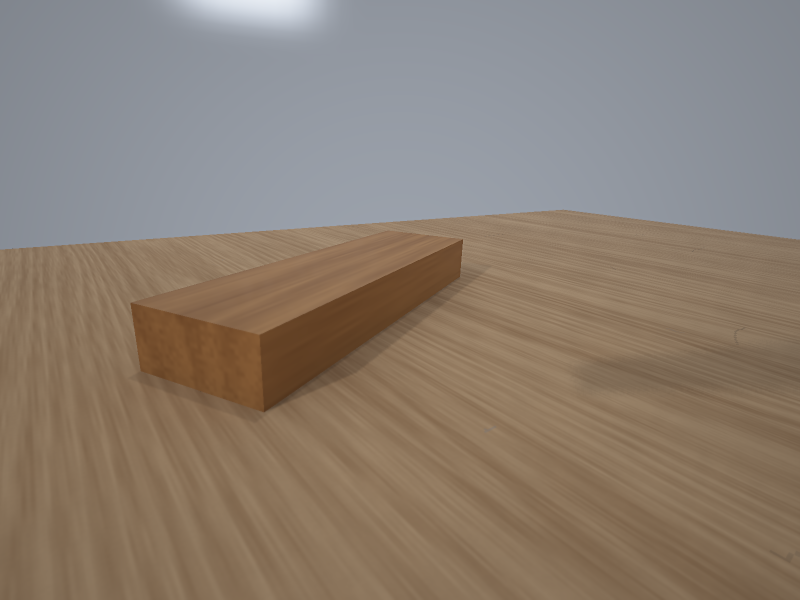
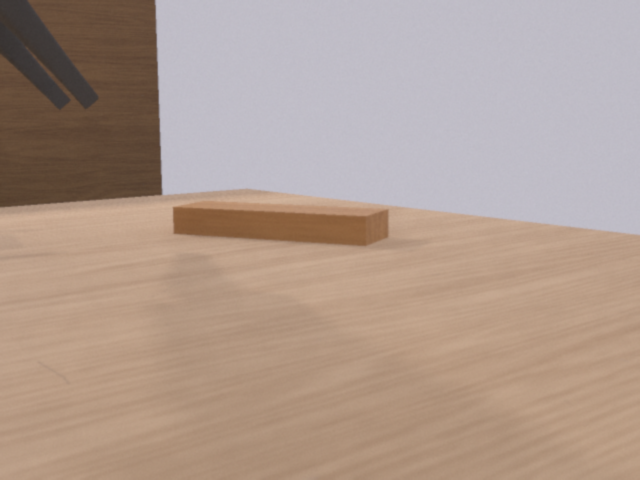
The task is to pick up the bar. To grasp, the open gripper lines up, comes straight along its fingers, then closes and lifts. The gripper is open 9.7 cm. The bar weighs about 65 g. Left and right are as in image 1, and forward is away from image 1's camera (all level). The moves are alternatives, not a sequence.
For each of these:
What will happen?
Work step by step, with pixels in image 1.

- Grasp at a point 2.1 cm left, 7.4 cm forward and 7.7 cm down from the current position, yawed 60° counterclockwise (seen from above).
Open fingertips: [219, 447] and [346, 283]
Their height above the table: 1.1 cm
Way in: a finger hits the bar at [381, 265].
Answer: A finger hits the bar on the way in.

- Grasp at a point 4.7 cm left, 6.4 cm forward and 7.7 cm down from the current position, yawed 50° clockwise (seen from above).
Open fingertips: [66, 310] and [370, 398]
Their height above the table: 1.1 cm
Way in: clear.
The fingers overlap it by 0.6 cm from their tips.
Width at the pads: 4.0 cm
Once gripped, the pads press on it head-on.
Weight: about 65 g
Center of mass: [350, 285]
The pads can hold that.
Answer: It's held firmly, and lifts cleanly.

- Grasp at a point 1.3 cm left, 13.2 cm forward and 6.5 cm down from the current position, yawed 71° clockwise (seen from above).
Open fingertips: [292, 228] and [461, 273]
Their height above the table: 2.3 cm
Way in: clear.
Between the pads: nothing. They close 0.1 cm short of it.
Answer: The fingers miss it, and close on air.

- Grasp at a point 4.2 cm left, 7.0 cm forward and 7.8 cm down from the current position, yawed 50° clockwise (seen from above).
Open fingertips: [101, 307] and [398, 387]
Their height above the table: 1.0 cm
Way in: clear.
The fingers overlap it by 1.3 cm from their tips.
Width at the pads: 4.0 cm
Once gripped, the pads press on it head-on.
Weight: about 65 g
Center of mass: [350, 285]
The pads can hold that.
Answer: It's held firmly, and lifts cleanly.

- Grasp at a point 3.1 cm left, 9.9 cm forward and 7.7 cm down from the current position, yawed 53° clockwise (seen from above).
Open fingertips: [189, 277] and [434, 334]
Their height above the table: 1.1 cm
Way in: clear.
The fingers overlap it by 1.4 cm from their tips.
Width at the pads: 4.1 cm
Once gripped, the pads press on it head-on.
Weight: about 65 g
Center of mass: [350, 285]
The pads can hold that.
Answer: It's held firmly, and lifts cleanly.

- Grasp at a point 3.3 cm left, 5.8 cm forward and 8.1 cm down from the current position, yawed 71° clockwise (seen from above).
Open fingertips: [169, 317] and [386, 487]
Their height above the table: 0.6 cm
Way in: clear.
The fingers overlap it by 1.8 cm from their tips.
They meet a corner or a slope.
That's too steep for friction to hold.
Answer: It slips out as the fingers close.
